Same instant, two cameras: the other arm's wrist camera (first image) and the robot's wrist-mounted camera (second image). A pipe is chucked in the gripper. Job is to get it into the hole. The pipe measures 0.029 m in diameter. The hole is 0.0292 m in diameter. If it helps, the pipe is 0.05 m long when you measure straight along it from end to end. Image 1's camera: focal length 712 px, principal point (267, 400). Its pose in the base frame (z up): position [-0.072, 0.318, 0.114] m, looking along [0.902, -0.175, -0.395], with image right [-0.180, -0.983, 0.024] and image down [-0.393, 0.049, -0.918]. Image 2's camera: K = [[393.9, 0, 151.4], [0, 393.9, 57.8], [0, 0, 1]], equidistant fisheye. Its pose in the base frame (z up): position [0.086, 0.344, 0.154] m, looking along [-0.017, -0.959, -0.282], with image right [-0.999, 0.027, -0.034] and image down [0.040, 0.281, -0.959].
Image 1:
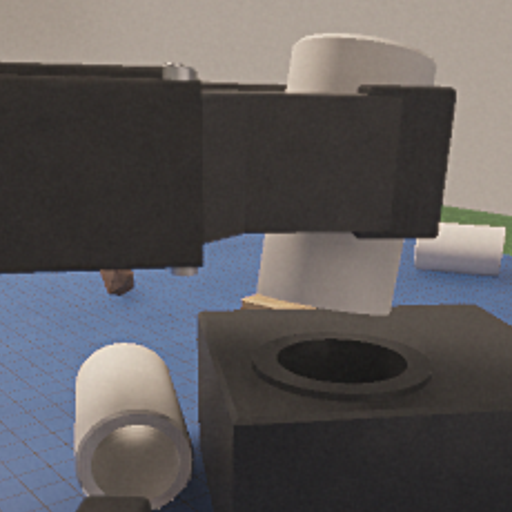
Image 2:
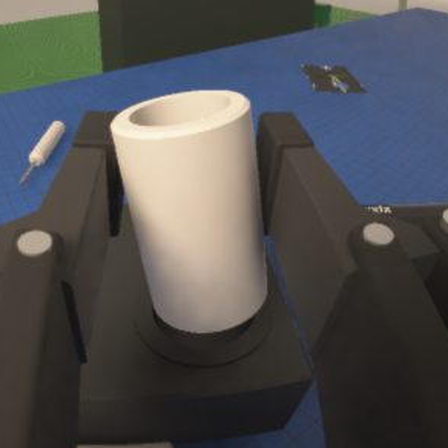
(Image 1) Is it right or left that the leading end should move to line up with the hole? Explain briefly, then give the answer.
Leading end at (322, 302), hole at (341, 359)
Gap along the axis ≈ 13.4 mm
Pushed straight in, it lands at (319, 360)
Its miss has a component of 21.9 px left
Scale that way ≈ 4.48 px/mm
Offset = 21.9 / 4.48 = 4.9 mm
So: right
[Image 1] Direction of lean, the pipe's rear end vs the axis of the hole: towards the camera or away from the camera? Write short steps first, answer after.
If it were straight, the pipe would be seen about 75° from end-on
It's seen about 85° from end-on
Its rear end leans 85 - 75 = 10° away from the camera, so its leading end points towards the camera
So: away
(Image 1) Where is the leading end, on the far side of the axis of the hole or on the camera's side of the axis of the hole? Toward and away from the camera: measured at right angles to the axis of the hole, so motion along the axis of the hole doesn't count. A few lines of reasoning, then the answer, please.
Image 1: leading end at (322, 302), hole at (341, 359)
Image 2: leading end at (209, 291), hole at (203, 307)
Let g be the gap along the axis, d the offset away from image 1's camera, and s the offset to the right in image 1
s ≈ -4.9 mm
In image 1 it looks 12.0 mm out along the axis: 0.94 g + 0.34 d + 0.01 s = 12.0
In image 2 it looks 1.2 mm across the axis (right is positive): -1.0 d + 0.1 s = 1.2
Solving: g = 13.4 mm, d = -1.7 mm
So: camera's side
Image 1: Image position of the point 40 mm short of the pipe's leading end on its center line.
(356, 106)
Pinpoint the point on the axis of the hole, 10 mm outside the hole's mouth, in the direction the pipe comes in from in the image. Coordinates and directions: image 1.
(344, 316)
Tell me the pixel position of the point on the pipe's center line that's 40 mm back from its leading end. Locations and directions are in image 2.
(186, 151)
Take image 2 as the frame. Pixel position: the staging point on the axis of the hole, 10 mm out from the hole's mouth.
(205, 285)
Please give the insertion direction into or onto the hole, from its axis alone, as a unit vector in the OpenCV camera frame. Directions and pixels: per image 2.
[0.03, 0.96, 0.28]
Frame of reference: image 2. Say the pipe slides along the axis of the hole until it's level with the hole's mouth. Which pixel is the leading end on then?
(207, 320)
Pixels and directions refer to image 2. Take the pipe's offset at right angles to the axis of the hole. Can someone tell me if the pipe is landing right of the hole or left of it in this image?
It's landing right of it.
